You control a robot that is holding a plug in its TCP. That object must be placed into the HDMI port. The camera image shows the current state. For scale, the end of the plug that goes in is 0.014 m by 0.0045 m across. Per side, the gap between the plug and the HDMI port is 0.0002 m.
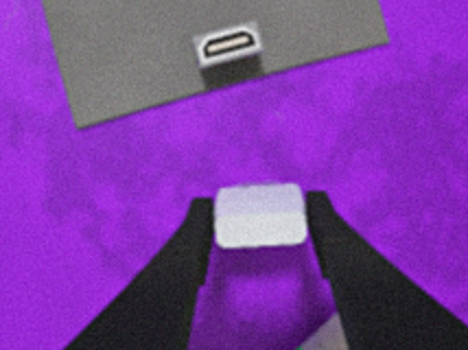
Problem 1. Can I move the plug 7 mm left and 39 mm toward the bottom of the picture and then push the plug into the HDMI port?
Not yet. That move goes the wrong way. Swing the plug's upper end 6.9° right and 5.8° toward the top of the picture, pivoting on its leading end. Roll it 11.4° counterclockwise, as seen from its upper end. Move the plug 7 mm left and 39 mm toward the top of the picture. Then slide it straight in.

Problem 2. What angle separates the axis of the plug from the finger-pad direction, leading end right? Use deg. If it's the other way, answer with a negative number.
0.0
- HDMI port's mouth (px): [228, 43]
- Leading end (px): [258, 189]
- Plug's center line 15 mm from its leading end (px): [259, 208]
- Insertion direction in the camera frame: [-0.08, -0.12, 0.99]
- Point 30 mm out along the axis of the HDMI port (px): [239, 29]

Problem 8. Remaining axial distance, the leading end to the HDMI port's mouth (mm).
Unclear when looking along the axis: about 0 to 13 mm. A side view would help.
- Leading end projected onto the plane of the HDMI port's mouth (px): [254, 183]
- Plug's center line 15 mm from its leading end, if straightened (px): [267, 201]
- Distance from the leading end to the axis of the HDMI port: 39 mm
